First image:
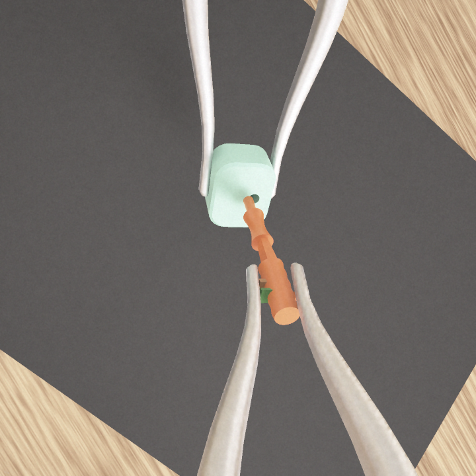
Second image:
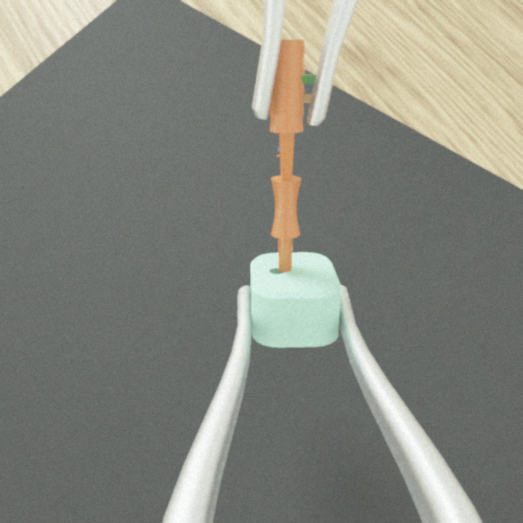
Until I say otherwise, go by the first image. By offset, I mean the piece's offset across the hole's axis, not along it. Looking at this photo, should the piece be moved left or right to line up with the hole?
It should be moved right.
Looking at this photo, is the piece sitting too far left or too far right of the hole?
It's sitting too far left.
